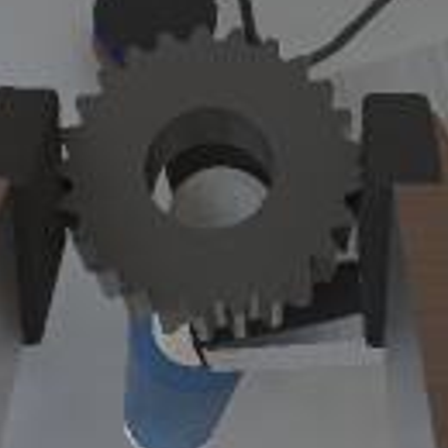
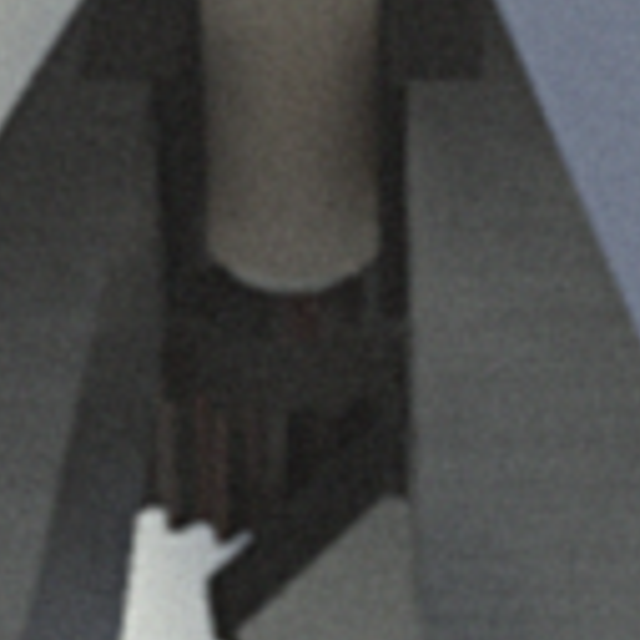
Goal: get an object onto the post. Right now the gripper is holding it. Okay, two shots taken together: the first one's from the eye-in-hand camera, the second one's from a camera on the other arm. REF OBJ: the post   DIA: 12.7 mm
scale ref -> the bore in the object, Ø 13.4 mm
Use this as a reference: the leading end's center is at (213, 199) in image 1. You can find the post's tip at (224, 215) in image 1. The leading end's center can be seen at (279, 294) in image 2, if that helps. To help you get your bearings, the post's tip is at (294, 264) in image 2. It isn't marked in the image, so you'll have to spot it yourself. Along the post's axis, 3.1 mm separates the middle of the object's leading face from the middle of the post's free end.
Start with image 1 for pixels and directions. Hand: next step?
Swing the object's tail end 6° to the right, pivoting on its leading end. Move the object 0.002 m to the right and 0.001 m nearer to the camera. Then guide it straight on.
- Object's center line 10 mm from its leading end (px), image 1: (210, 171)
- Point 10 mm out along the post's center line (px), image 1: (230, 190)
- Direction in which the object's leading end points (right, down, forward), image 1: [-0.05, 0.30, 0.95]
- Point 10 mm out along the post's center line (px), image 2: (296, 382)
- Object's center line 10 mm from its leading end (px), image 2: (279, 403)
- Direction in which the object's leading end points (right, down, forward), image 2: [0.03, -0.88, -0.47]
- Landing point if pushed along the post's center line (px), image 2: (279, 257)
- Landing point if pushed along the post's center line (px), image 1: (211, 206)
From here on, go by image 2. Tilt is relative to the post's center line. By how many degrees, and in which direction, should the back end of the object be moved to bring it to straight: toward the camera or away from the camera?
6°, toward the camera
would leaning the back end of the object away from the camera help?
no
